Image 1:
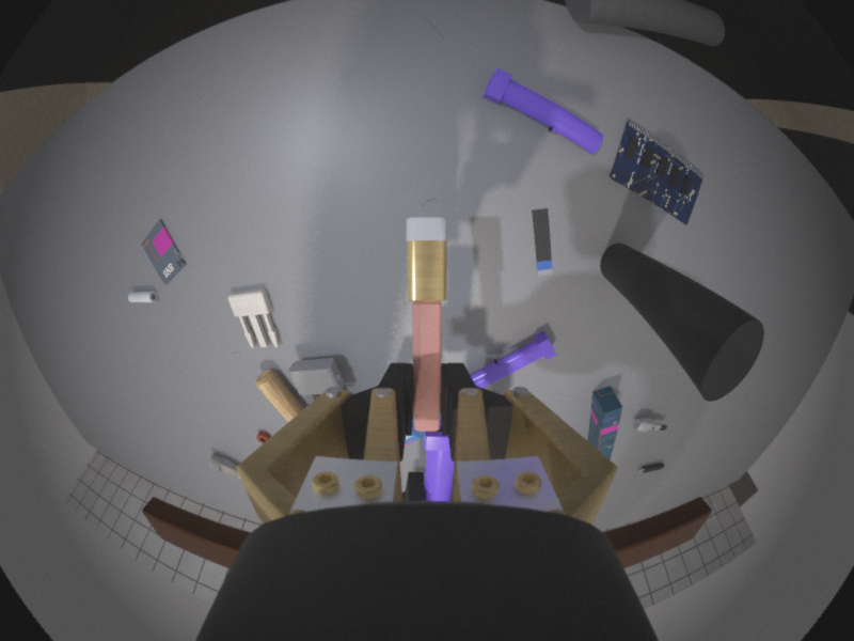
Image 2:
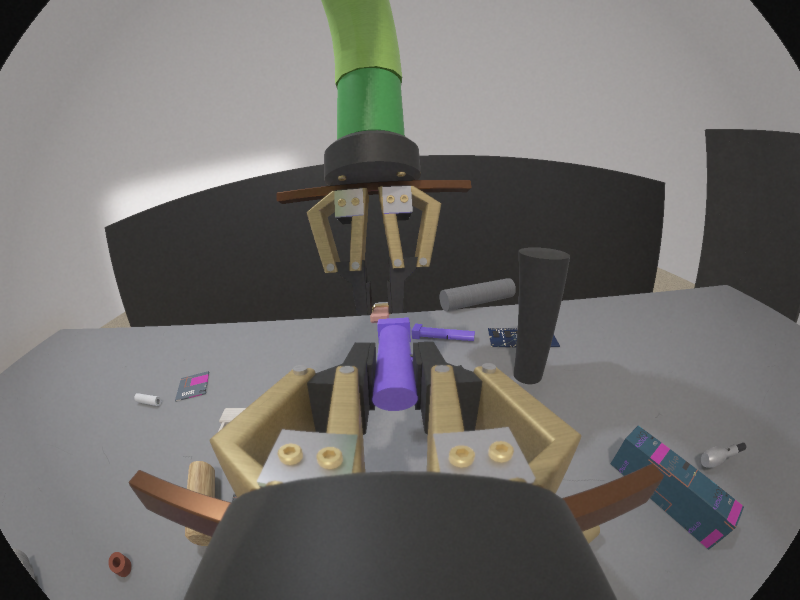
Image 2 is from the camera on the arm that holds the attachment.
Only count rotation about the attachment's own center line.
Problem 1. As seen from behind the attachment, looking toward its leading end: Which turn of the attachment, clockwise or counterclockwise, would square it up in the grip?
Clockwise

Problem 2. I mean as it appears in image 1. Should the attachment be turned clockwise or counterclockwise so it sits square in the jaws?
Counterclockwise

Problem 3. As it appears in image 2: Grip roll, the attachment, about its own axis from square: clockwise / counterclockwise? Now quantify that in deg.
Counterclockwise, 3°
